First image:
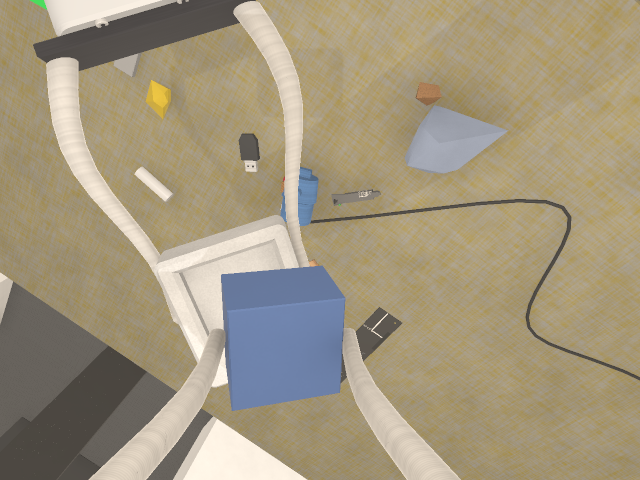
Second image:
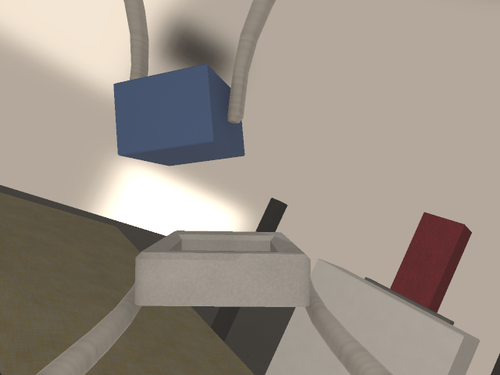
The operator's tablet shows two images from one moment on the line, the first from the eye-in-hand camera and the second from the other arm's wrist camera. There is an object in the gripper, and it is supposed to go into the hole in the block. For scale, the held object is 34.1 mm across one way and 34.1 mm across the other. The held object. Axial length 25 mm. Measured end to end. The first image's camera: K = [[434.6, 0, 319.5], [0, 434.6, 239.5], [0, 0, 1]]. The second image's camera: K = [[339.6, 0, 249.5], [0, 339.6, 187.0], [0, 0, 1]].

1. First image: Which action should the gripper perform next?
Tilt the object's tail end 7° to the left, pivoting on its leading end. Roll it 18° anticlockwise, as seen from its tail end. Move the object 11.7 mm to the left and 10.4 mm away from the viewer. Then guide it straight in.
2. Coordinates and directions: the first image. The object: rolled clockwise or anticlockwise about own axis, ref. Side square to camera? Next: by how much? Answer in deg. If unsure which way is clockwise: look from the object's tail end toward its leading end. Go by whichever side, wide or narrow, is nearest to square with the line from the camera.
17° clockwise
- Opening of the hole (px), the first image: (241, 300)
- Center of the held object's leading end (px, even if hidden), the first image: (273, 314)
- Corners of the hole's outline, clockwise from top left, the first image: (178, 275), (271, 244), (300, 324), (213, 353)
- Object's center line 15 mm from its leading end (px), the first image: (281, 337)
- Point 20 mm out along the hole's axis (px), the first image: (241, 325)
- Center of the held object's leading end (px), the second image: (187, 155)
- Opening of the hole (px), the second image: (224, 241)
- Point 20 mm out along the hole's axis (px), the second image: (226, 190)
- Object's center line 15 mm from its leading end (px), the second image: (184, 115)
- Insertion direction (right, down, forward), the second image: [-0.02, 1.00, -0.02]
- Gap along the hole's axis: 32.3 mm
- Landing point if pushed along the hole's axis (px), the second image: (185, 243)
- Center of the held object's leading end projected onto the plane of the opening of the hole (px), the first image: (269, 276)
